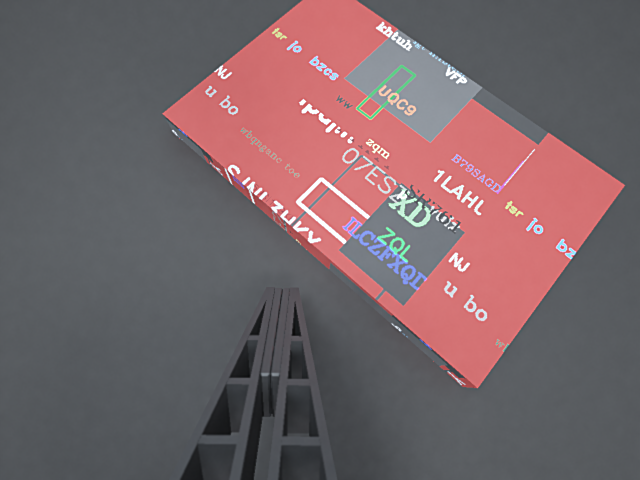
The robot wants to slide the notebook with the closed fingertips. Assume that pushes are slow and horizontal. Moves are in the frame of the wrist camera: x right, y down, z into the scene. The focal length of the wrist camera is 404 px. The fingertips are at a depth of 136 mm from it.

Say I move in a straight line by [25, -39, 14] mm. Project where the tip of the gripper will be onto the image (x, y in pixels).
[354, 194]

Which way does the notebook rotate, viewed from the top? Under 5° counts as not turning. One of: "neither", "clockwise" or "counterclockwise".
neither

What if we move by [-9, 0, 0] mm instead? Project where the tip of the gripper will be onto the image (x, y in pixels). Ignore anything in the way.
[256, 306]

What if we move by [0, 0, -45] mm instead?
[264, 339]
